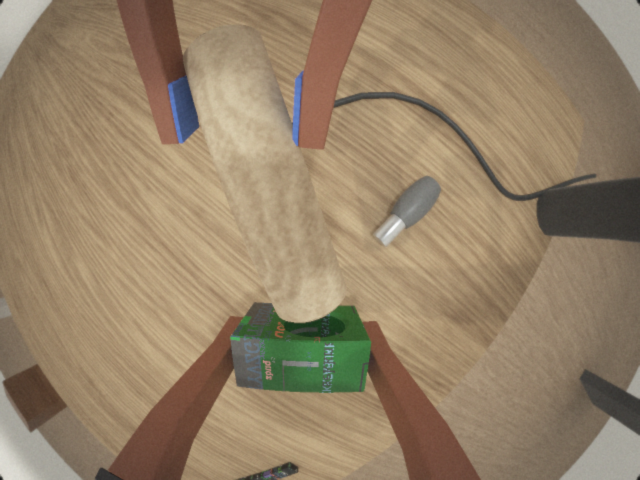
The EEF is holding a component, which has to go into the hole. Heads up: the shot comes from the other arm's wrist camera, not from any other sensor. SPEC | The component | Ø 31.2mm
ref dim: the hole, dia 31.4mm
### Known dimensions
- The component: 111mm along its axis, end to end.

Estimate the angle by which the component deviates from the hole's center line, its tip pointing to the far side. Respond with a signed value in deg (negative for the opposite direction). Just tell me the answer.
14

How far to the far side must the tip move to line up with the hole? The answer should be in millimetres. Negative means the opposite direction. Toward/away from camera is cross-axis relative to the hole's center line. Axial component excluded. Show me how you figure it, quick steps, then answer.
Tip at [312, 301], hole at [314, 321]
Gap along the axis ≈ 16.8 mm
Pushed straight in, it lands at [311, 336]
Its miss has a component of 15.2 px to the near side
Scale that way ≈ 0.89 px/mm
Offset = 15.2 / 0.89 = 17.1 mm
Answer: 17.1

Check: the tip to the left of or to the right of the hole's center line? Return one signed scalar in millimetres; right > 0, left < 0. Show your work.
Tip at [312, 301], hole at [314, 321]
Gap along the axis ≈ 16.8 mm
Pushed straight in, it lands at [311, 336]
Its miss has a component of 2.7 px left
Scale that way ≈ 2.11 px/mm
Offset = 2.7 / 2.11 = 1.3 mm
Answer: -1.3
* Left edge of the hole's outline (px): [283, 320]
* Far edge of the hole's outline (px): [314, 310]
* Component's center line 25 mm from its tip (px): [291, 249]
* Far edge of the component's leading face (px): [310, 286]
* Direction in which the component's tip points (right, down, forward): [0.31, 0.90, 0.31]
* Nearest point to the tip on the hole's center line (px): [315, 290]
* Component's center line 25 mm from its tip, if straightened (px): [314, 243]
